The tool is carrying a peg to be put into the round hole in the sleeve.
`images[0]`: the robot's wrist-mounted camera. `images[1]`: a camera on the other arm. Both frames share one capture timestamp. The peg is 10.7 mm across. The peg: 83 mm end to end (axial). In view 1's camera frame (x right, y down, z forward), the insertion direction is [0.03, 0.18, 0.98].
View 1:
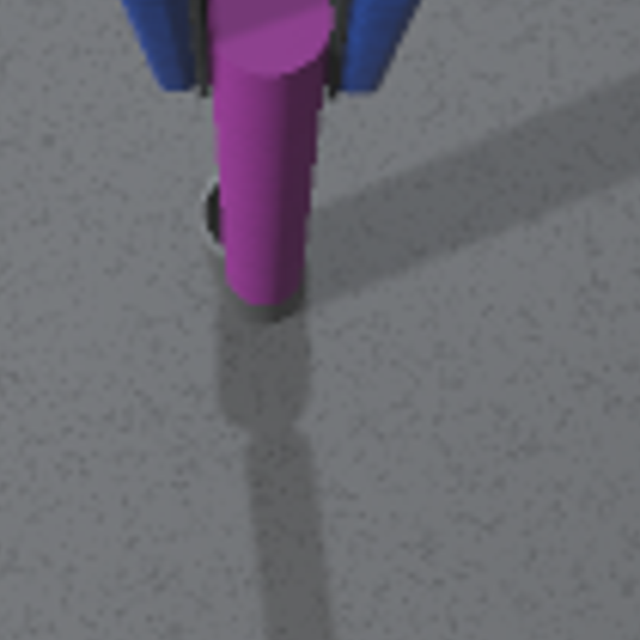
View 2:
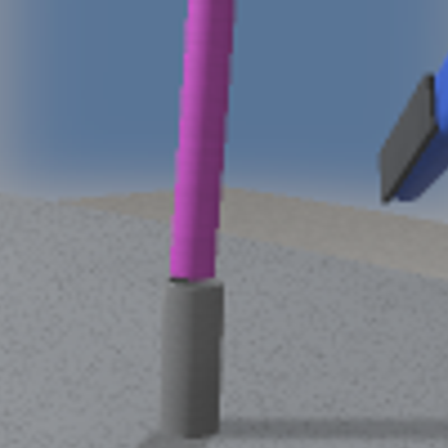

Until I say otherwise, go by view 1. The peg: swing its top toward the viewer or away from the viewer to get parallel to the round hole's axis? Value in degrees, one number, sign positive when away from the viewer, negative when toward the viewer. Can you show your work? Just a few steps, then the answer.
If it were straight, the peg would be seen about 15° from end-on
It's seen about 15° from end-on
Its top leans 15 - 15 = 0°
Answer: 0

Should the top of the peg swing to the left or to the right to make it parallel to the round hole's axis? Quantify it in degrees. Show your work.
Lower end at (264, 268)
50 mm back along its center line: (266, 147)
If it were straight, that would be at (242, 144)
The difference has a component of 23.1 px to the right
At about 9.4 px/mm, that's 23.1 / 9.4 = 2.5 mm
Its top leans asin(2.5 / 50) = 3° that way, so its lower end points to the left
Answer: left, 3°

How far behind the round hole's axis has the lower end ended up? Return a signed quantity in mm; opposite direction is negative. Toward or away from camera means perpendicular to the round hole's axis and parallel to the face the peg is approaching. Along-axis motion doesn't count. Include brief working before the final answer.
View 1: lower end at (264, 268), round hole at (248, 211)
View 2: lower end at (192, 274), round hole at (193, 280)
Let g be the gap along the axis, d the offset away from view 1's camera, and s the offset to the right in view 1
s ≈ 0.8 mm
In view 1 it looks -8.0 mm out along the axis: 0.3 g + 0.95 d - 0.01 s = -8.0
In view 2 it looks 1.4 mm out along the axis: 0.98 g + 0.2 d - 0.03 s = 1.4
Solving: g = 3.4 mm, d = -9.5 mm
Answer: -9.5
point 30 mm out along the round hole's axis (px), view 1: (234, 138)
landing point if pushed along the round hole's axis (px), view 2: (191, 288)
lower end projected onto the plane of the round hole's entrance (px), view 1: (265, 274)

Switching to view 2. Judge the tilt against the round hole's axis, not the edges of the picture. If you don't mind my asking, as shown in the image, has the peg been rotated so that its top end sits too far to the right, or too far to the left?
Its top end sits 3° too far to the right.

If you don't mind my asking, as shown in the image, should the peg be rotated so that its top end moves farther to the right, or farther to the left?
Its top end should move 3° farther to the left.

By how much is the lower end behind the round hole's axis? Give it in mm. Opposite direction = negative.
-9.5

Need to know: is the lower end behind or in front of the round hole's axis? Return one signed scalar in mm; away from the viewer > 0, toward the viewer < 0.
-9.5
